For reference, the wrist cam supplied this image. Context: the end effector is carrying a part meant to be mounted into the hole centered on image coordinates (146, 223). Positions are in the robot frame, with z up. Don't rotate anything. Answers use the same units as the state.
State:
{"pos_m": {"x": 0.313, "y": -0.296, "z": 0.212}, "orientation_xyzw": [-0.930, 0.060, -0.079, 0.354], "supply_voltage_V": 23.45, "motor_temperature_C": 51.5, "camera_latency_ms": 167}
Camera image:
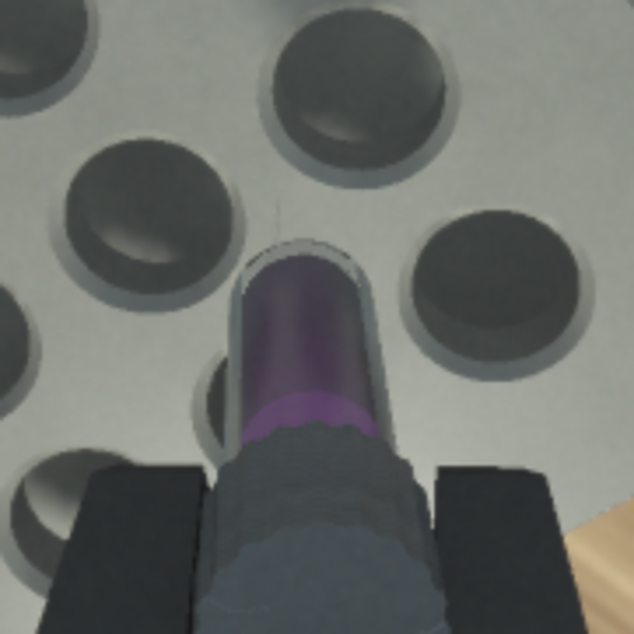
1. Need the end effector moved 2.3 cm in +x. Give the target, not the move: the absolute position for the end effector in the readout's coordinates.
{"x": 0.336, "y": -0.296, "z": 0.212}
